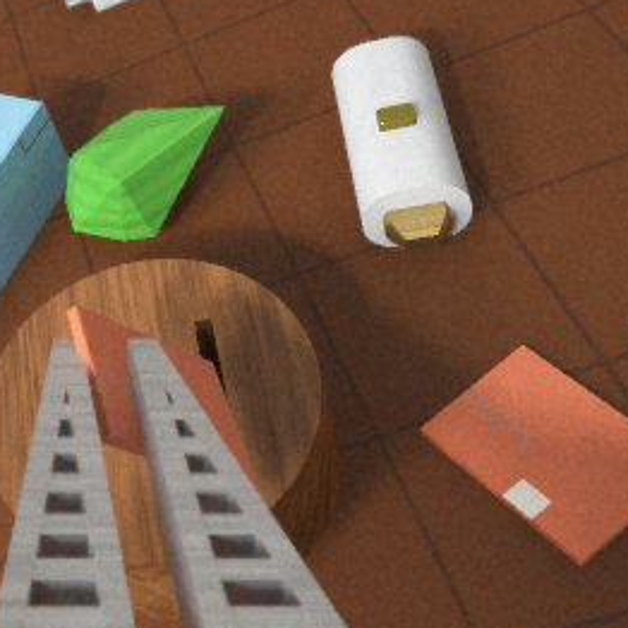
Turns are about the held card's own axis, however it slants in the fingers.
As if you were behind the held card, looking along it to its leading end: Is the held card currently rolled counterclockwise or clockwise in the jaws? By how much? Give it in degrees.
counterclockwise, 13°
